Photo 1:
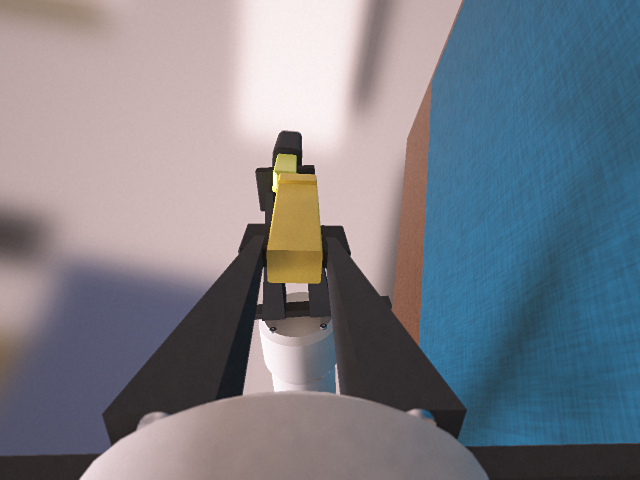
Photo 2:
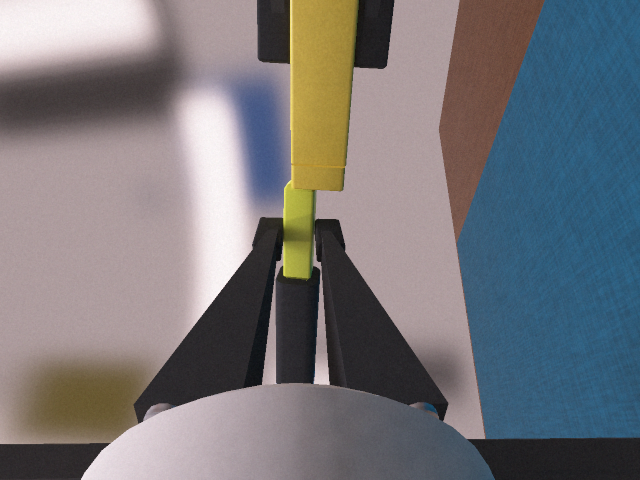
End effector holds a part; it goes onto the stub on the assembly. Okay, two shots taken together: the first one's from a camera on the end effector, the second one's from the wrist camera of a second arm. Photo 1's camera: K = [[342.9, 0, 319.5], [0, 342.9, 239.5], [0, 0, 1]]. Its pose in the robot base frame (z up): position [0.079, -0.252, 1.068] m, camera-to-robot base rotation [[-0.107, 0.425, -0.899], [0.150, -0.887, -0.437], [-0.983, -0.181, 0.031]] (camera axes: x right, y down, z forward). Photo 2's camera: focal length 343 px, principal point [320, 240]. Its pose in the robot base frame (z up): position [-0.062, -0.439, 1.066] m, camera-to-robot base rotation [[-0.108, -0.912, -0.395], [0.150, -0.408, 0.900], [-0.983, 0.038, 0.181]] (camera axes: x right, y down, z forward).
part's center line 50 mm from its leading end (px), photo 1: [295, 242]
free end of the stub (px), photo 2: [301, 181]
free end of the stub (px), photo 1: [284, 183]
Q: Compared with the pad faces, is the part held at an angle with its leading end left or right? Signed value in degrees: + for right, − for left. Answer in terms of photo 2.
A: +0.6
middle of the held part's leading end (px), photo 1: [297, 190]
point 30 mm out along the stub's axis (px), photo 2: [303, 100]
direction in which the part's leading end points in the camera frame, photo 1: [-0.04, -0.54, 0.84]
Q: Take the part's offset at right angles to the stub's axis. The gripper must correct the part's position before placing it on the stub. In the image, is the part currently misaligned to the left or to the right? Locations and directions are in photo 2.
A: To the right
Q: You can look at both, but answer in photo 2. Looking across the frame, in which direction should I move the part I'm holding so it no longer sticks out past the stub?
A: To the left.
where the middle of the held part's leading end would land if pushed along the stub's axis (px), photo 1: [297, 189]
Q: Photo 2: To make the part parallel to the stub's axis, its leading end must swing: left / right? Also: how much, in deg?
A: left, 0.8 degrees
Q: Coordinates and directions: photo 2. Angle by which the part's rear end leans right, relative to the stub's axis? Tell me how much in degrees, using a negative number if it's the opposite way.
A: -0.8
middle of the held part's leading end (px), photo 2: [318, 180]
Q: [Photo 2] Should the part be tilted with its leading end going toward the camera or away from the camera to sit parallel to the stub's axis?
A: toward
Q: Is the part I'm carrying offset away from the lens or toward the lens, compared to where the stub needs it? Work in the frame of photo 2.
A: It's offset toward the lens.
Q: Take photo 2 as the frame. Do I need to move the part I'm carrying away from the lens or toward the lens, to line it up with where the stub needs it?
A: I need to move it away from the lens.
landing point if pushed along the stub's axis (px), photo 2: [318, 185]
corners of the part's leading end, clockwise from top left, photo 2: [297, 171], [343, 173], [343, 191], [290, 188]
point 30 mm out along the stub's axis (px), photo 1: [281, 203]
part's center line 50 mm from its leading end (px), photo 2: [324, 29]
